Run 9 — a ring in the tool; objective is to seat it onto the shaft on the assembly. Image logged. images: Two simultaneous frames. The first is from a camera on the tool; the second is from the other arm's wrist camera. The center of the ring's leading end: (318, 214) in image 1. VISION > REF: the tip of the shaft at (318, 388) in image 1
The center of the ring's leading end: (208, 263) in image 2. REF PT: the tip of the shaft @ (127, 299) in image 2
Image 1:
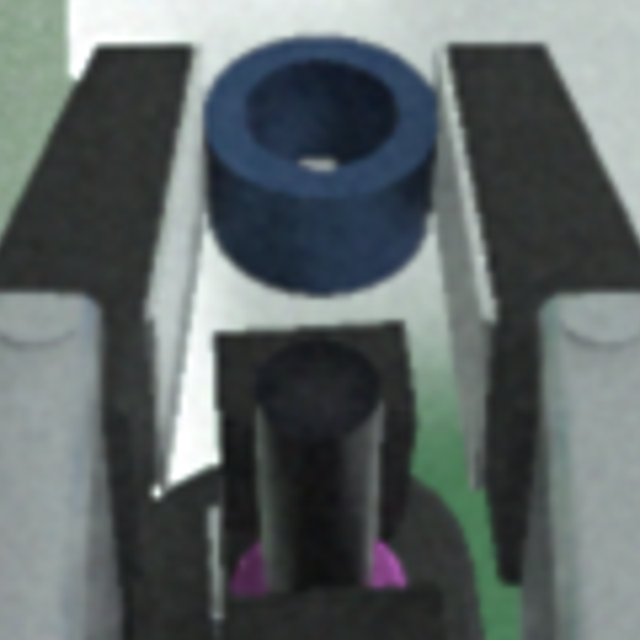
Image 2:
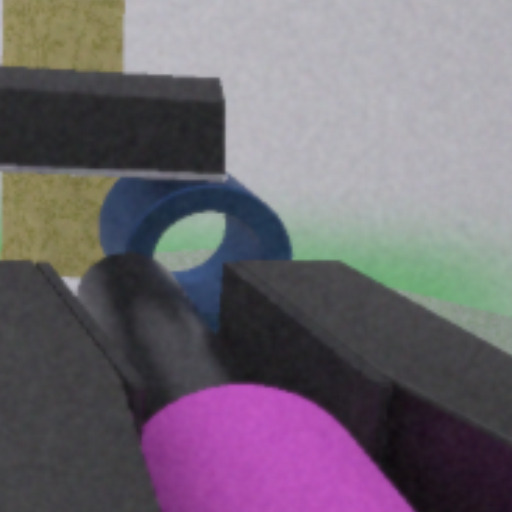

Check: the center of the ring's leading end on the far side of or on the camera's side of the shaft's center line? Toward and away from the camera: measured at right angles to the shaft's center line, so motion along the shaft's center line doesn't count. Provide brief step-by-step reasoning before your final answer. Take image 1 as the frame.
Image 1: leading end at (318, 214), shaft at (318, 388)
Image 2: leading end at (208, 263), shaft at (127, 299)
Let g be the gap along the axis, d the offset away from image 1's camera, and s the offset to the right in image 1
s ≈ 0.0 mm
In image 1 it looks 14.3 mm out along the axis: 0.61 g + 0.79 d = 14.3
In image 2 it looks -0.1 mm out along the axis: 0.45 g - 0.4 d + 0.8 s = -0.1
Solving: g = 9.4 mm, d = 10.8 mm
Answer: Far side
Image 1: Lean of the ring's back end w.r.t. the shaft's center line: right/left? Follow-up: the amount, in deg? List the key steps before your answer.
Leading end at (318, 214)
10 mm back along its center line: (320, 127)
If it were straight, that would be at (318, 124)
The difference has a component of 2.1 px right
At about 12.91 px/mm, that's 2.1 / 12.91 = 0.2 mm
Its back end leans asin(0.2 / 10) = 1° that way, so its leading end points left
Answer: 1° right
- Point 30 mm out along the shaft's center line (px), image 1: (318, 115)
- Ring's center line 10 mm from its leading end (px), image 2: (178, 230)
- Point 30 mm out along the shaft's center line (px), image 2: (73, 206)
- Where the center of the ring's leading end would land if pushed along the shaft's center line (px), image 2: (237, 297)
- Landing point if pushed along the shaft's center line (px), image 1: (318, 289)
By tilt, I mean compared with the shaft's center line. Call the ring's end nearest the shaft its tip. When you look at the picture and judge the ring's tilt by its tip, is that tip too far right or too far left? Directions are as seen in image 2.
The tip is too far right.
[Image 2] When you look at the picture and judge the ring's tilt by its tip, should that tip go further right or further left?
The tip should go further left.
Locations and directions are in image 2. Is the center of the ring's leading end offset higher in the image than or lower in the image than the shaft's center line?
Higher
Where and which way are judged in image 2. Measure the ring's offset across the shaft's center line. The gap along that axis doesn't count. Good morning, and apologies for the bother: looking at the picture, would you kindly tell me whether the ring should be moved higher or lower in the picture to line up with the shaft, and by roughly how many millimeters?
Lower, by 0.9 mm
